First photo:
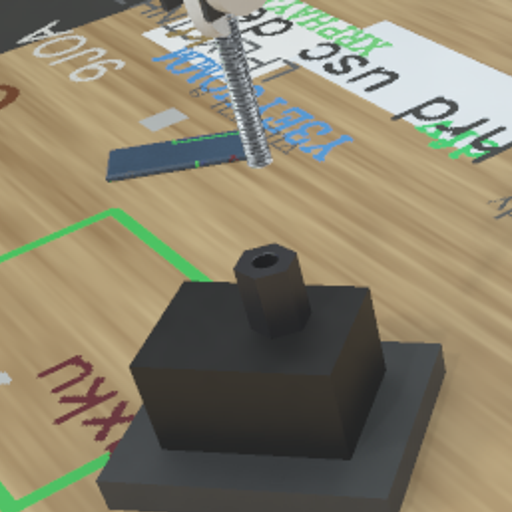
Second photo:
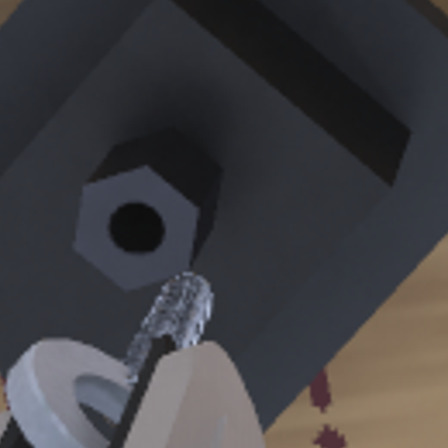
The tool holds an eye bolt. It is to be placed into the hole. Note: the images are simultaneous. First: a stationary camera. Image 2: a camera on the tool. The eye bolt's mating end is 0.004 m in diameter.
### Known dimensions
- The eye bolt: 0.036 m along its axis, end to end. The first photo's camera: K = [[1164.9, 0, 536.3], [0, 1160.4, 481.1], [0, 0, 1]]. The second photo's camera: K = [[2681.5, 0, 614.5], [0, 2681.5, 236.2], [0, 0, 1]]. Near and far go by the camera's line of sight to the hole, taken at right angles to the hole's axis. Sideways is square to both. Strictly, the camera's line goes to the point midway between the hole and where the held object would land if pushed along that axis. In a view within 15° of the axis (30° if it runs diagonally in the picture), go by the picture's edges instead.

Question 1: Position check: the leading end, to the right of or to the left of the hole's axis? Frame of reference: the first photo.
Right
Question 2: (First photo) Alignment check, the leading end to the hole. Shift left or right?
Left
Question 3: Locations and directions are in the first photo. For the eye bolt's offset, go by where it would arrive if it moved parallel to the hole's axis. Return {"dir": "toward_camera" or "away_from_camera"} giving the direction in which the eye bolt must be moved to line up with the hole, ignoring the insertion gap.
{"dir": "away_from_camera"}
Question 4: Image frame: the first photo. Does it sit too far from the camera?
No.
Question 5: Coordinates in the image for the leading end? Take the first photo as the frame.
(260, 163)
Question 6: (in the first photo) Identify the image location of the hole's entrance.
(265, 260)
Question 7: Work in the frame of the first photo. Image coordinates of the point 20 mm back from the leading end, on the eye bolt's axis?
(227, 36)
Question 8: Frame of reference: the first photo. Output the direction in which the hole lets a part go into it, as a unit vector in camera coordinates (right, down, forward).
[0.07, 0.72, 0.69]
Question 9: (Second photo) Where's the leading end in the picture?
(188, 297)
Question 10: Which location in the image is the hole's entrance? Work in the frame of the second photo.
(136, 229)
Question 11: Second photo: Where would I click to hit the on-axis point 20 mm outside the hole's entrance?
(87, 304)
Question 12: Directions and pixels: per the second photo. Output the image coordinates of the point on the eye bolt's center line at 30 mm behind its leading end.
(110, 442)
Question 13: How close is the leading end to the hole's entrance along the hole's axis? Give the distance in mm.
22 mm
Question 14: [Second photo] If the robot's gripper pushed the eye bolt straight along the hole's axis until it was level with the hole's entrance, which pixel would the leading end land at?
(232, 216)
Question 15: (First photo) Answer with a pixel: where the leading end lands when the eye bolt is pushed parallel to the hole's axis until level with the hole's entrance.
(290, 279)
